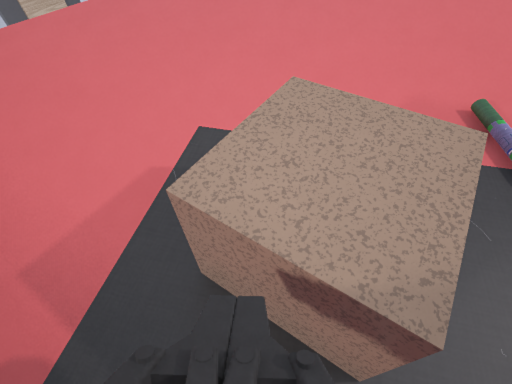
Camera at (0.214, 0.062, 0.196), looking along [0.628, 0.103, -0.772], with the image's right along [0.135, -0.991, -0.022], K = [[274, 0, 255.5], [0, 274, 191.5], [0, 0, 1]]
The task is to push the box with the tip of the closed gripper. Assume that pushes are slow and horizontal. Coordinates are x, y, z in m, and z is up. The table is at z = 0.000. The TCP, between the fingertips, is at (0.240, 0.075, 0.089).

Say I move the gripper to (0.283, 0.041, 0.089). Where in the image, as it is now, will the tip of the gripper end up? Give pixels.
(328, 229)

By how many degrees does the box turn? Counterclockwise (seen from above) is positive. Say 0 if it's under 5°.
11
